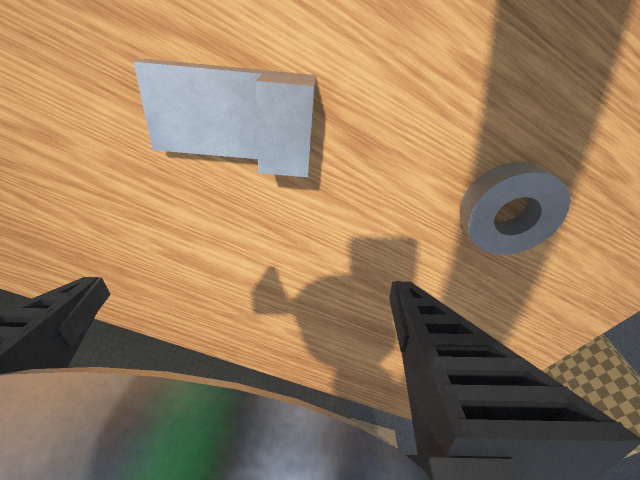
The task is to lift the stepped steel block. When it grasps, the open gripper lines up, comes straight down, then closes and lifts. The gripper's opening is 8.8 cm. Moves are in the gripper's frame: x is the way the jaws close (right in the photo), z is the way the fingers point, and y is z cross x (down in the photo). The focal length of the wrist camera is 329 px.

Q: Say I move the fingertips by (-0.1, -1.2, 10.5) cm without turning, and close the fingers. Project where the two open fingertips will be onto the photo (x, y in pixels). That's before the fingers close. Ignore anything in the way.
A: (200, 138) and (360, 139)

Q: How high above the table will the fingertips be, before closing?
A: 4.3 cm

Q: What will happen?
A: The fingers miss it, and close on air.

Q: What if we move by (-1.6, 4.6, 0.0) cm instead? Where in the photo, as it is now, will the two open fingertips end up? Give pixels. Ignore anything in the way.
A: (110, 371) and (334, 375)

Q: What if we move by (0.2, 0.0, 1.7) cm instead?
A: (137, 253) and (388, 256)

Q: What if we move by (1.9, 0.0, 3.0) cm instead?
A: (198, 231) and (427, 234)

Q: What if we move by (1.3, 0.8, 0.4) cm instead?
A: (161, 294) and (424, 298)

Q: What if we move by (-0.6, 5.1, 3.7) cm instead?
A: (175, 310) and (353, 313)

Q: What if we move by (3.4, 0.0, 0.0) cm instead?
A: (214, 287) and (500, 291)
